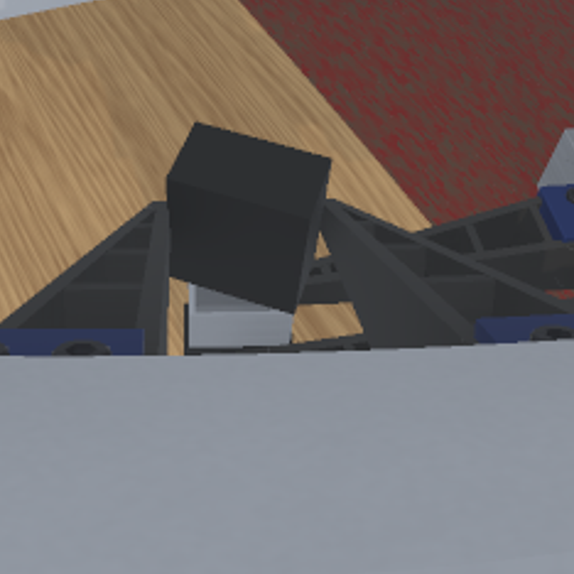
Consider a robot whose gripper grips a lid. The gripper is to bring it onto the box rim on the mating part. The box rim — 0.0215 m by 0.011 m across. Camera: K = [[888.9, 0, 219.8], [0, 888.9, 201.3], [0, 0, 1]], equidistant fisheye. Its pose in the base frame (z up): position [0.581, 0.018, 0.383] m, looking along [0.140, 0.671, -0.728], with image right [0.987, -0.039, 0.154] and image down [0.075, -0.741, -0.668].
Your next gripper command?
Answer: Turn the lid 22° anticlockwise, as seen from its tail end. Shift the lid 6.5 mm further from the camera. Then slide it straight on.

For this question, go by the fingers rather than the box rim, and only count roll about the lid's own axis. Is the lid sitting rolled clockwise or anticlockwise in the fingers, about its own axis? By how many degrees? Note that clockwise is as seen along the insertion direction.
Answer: 22° clockwise

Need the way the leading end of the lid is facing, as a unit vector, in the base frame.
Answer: [0.13, 0.05, -0.99]

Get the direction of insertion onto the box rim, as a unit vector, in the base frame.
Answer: [0.13, 0.02, -0.99]

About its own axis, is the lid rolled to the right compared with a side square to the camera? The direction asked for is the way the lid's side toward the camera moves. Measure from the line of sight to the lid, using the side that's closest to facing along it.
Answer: No

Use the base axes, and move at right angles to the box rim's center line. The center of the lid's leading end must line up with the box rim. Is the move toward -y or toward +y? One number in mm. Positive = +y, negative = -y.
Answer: +6.4
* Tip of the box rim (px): [240, 292]
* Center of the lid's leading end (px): [242, 268]
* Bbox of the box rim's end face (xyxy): [188, 269, 294, 315]
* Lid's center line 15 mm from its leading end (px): [246, 218]
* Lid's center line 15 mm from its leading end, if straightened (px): [246, 216]
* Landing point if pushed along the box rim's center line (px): [239, 318]
